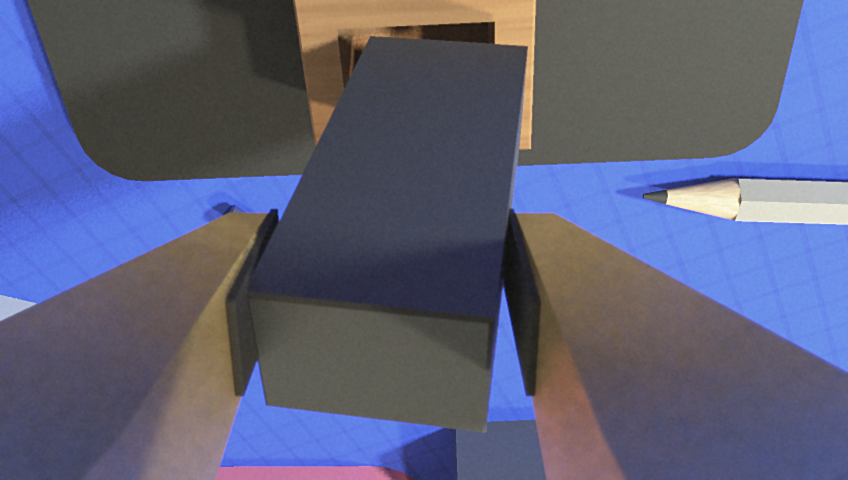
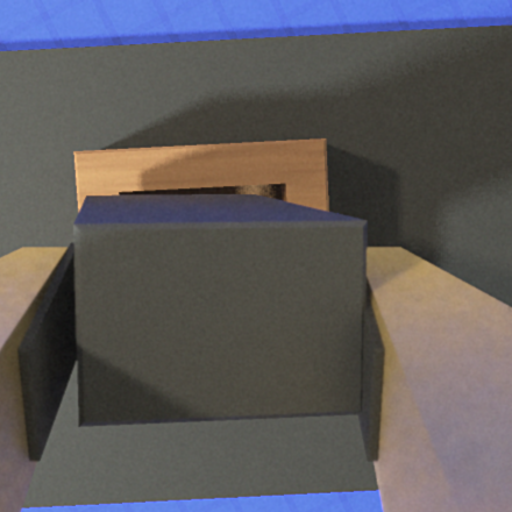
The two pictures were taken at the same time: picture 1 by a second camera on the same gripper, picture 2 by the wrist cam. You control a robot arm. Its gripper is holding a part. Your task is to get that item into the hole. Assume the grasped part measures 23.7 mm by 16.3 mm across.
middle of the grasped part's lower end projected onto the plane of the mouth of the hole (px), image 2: [174, 248]
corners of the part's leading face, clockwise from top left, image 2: [89, 198], [251, 197], [251, 303], [92, 307]
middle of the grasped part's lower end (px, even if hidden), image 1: [447, 88]
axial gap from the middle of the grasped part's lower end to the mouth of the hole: 5.2 mm
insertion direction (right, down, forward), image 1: [0.00, -0.61, 0.79]
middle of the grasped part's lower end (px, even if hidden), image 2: [172, 252]
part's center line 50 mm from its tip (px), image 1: [387, 304]
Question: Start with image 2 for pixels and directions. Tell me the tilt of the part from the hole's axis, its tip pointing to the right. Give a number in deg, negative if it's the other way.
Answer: -8.5
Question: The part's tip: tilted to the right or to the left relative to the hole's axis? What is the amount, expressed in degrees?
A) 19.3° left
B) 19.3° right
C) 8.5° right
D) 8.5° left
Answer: D
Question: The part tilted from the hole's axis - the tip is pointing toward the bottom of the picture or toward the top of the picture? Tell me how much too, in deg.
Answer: down, 0.7°
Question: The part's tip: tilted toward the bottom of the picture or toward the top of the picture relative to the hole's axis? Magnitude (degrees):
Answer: down, 0.7°
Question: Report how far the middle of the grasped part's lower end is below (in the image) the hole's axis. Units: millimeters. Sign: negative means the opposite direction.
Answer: 0.4
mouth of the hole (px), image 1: [418, 76]
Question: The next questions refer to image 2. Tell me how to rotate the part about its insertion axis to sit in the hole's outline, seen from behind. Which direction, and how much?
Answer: Counterclockwise, 2.9 degrees
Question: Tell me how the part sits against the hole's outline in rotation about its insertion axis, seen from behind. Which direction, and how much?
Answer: Clockwise, 2.9 degrees
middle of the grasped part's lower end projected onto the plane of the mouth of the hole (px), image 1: [447, 74]
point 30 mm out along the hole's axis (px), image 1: [416, 178]
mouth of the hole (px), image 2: [205, 245]
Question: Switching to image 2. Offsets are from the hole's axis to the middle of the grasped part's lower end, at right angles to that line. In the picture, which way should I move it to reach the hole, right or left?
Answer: right
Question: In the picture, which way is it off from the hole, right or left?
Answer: left
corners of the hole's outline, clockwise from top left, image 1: [336, 29], [495, 21], [494, 119], [348, 126]
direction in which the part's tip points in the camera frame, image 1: [0.15, -0.61, 0.78]
